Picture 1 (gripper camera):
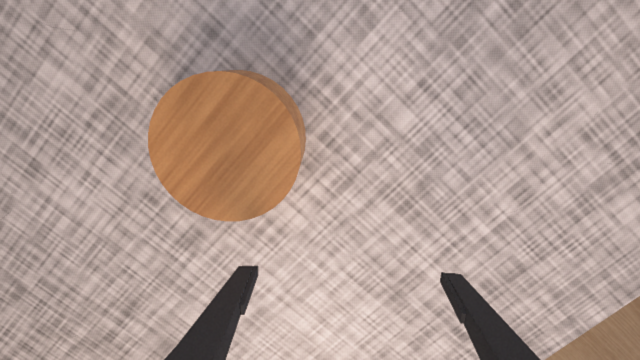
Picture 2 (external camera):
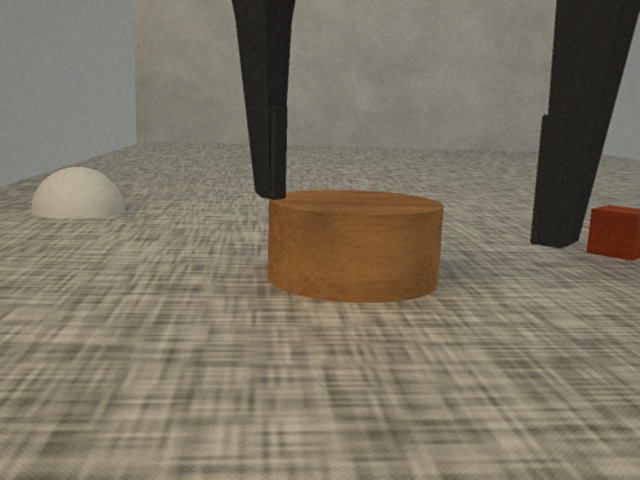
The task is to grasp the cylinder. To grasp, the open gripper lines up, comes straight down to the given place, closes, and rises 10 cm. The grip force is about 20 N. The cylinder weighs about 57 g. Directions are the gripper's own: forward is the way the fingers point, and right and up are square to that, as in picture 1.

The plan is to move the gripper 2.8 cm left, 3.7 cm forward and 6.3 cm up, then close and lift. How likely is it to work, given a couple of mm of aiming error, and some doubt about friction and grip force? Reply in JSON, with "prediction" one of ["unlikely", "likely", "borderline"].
{"prediction": "unlikely"}

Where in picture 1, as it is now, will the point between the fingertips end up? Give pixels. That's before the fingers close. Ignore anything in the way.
(293, 115)

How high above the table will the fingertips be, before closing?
-0.1 cm

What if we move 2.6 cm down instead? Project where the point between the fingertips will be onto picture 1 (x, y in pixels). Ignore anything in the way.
(346, 321)

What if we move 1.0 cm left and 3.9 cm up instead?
(327, 188)

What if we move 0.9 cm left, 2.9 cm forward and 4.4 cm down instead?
(327, 312)
